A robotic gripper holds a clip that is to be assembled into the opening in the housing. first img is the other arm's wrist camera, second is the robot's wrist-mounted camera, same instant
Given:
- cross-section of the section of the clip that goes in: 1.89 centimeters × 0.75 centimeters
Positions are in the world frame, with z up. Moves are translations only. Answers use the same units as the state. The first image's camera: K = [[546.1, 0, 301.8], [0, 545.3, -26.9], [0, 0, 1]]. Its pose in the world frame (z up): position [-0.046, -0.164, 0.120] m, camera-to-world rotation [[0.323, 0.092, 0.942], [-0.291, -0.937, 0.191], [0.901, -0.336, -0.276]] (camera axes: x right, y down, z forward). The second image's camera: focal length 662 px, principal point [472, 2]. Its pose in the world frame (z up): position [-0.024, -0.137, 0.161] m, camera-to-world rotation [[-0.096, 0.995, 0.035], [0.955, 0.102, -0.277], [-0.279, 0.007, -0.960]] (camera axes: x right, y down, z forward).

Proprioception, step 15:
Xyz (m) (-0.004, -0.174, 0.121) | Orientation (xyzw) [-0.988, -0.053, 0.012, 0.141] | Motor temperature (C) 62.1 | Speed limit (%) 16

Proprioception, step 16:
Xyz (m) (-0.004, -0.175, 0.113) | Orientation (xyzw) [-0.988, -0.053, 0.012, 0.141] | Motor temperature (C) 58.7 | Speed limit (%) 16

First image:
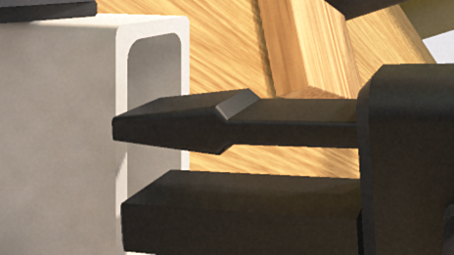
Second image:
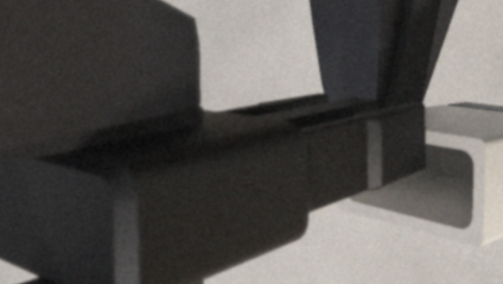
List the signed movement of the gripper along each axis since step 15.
(0.000, -0.001, -0.008)
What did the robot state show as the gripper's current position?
(-0.004, -0.175, 0.113)
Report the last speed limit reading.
16%
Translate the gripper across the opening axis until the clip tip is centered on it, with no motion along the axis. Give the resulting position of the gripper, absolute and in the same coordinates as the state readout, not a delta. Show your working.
Now at (-0.004, -0.175, 0.113)
Move by (0.005, 0.004, 0.001)
x: -0.004 + 0.005 = 0.001
y: -0.175 + 0.004 = -0.171
z: 0.113 + 0.001 = 0.114
Answer: (0.001, -0.171, 0.114)
